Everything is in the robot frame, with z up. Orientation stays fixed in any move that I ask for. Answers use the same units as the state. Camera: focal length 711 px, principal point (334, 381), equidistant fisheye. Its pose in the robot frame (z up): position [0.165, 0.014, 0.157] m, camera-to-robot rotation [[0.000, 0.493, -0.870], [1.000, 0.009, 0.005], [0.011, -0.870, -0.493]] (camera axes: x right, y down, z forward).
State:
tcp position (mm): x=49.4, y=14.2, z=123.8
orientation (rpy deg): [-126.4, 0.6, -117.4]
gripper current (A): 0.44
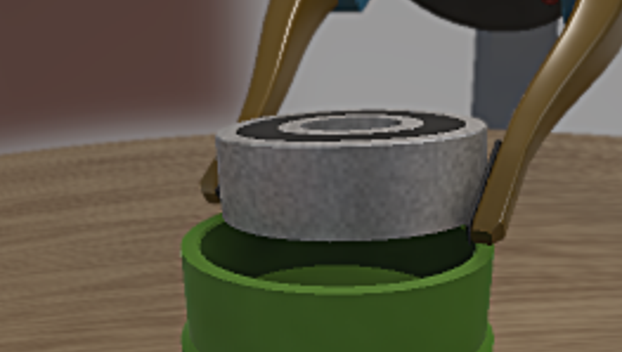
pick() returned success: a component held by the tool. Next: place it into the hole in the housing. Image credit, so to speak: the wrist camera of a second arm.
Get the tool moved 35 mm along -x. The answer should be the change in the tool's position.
x=-35.0, y=0.0, z=0.0
